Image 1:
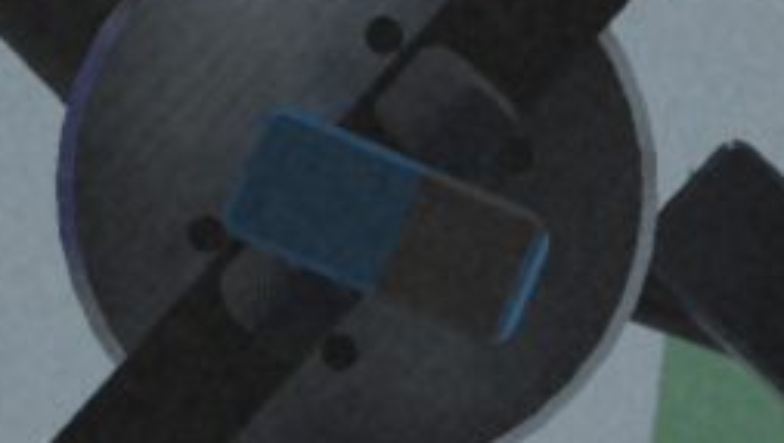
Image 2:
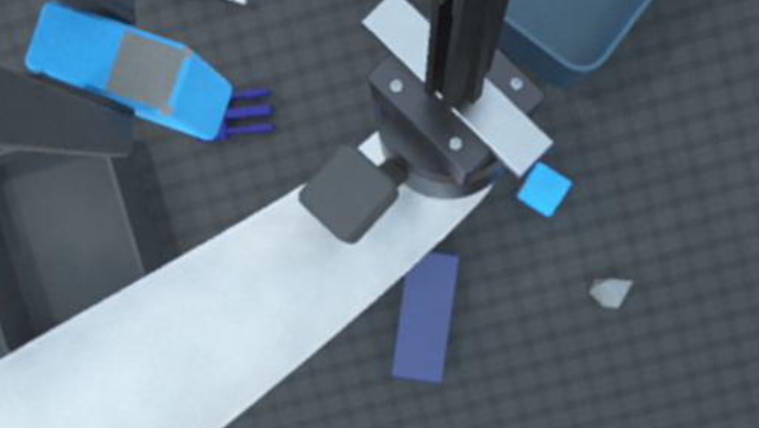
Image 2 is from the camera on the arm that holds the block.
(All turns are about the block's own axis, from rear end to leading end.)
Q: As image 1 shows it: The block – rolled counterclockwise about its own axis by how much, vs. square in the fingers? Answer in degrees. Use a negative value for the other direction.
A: 18.6
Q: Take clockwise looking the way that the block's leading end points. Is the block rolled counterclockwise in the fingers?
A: no
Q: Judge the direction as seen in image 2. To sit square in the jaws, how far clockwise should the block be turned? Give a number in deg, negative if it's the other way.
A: -18.6
